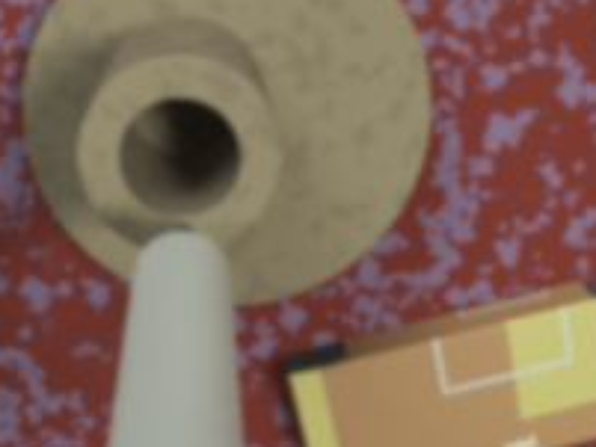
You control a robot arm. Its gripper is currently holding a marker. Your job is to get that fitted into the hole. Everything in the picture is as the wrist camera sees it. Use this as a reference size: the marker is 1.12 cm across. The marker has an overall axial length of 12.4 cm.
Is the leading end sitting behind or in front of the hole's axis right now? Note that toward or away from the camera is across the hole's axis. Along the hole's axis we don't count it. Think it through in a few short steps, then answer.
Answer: Leading end at (183, 227), hole at (179, 157)
Gap along the axis ≈ 2.3 mm
Pushed straight in, it lands at (183, 222)
Its miss has a component of 64.1 px away from the viewer
Scale that way ≈ 7.08 px/mm
Offset = 64.1 / 7.08 = 9.1 mm
Answer: Behind
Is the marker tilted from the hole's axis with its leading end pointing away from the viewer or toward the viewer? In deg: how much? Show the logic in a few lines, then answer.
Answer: If it were straight, the marker would be seen about 17° from end-on
It's seen about 17° from end-on
Its tail end leans 17 - 17 = 0°
Answer: 0 deg
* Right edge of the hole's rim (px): (241, 160)
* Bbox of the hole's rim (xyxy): [118, 97, 241, 216]
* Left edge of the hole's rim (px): (118, 155)
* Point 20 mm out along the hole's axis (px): (177, 197)
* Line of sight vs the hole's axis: 14 deg
